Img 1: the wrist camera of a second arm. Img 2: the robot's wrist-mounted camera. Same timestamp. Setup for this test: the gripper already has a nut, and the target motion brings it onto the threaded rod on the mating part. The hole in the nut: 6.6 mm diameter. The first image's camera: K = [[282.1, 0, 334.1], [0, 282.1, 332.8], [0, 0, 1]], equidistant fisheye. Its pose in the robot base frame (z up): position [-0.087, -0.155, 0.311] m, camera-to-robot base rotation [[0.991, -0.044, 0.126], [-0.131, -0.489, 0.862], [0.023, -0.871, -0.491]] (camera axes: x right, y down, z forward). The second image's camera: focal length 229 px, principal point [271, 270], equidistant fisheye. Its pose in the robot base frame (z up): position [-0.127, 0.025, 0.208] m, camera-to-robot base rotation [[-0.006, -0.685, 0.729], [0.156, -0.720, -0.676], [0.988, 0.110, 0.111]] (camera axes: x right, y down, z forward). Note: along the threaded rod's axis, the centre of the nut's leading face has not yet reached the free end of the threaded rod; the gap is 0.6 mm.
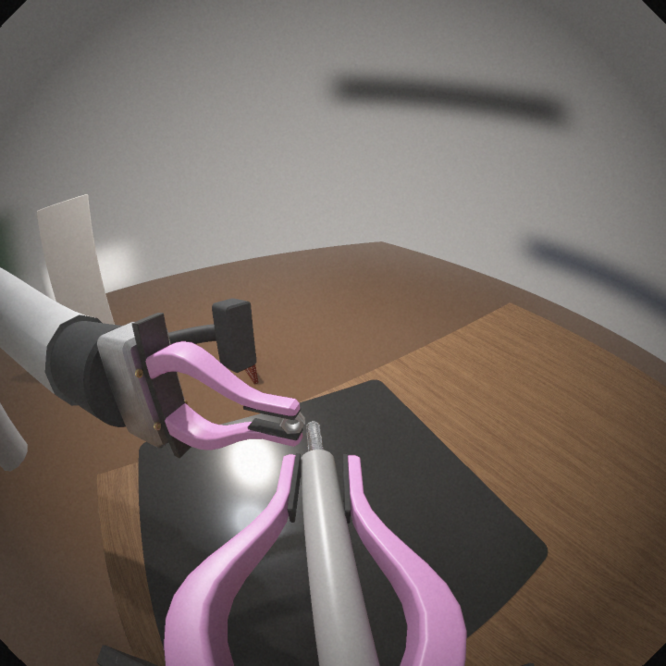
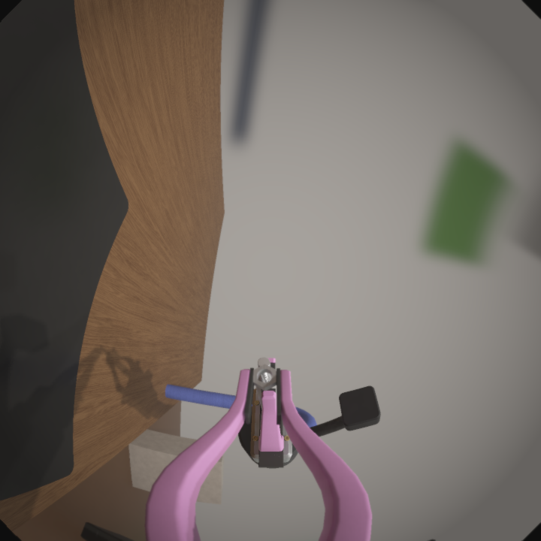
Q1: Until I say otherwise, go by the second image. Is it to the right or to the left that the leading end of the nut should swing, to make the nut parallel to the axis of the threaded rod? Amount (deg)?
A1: 3° left
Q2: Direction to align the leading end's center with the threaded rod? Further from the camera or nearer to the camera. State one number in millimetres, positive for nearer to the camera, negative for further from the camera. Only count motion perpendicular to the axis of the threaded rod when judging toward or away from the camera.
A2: -8.8
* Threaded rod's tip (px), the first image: [313, 426]
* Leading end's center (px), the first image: [292, 425]
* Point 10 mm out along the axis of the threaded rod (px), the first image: [311, 413]
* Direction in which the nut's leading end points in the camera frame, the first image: [0.15, 0.29, -0.95]
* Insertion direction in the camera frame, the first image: [0.13, 0.33, -0.93]
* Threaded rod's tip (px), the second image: [263, 362]
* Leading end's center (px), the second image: [265, 379]
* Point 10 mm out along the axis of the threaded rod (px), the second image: [262, 353]
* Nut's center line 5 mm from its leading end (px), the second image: [264, 375]
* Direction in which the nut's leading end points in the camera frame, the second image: [0.06, 0.72, 0.69]
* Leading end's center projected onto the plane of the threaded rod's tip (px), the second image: [265, 380]
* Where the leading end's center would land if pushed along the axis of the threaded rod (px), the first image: [292, 425]
